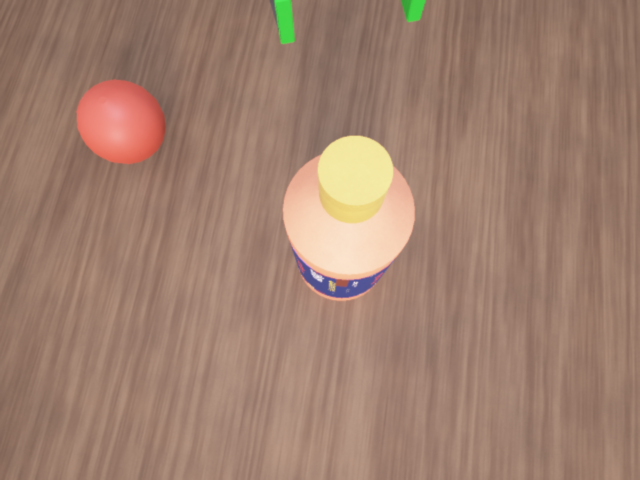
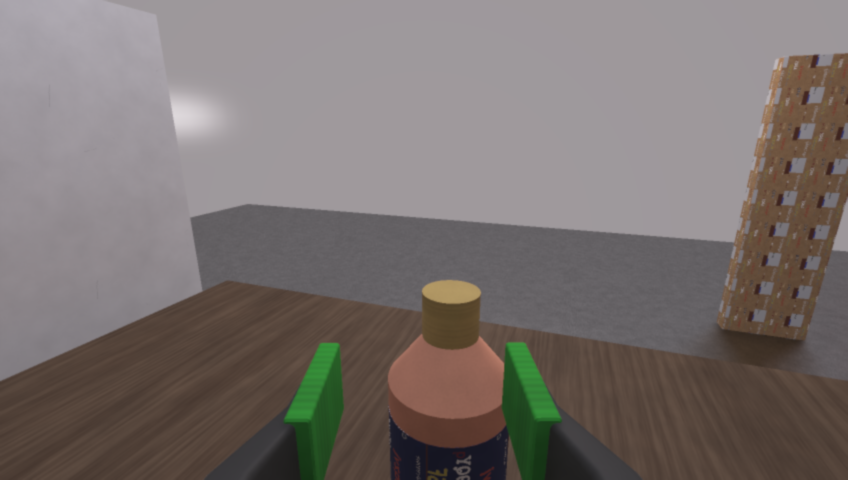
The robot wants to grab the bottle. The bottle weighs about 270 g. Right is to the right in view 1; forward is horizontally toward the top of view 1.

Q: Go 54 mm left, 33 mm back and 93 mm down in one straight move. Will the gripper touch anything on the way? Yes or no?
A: No
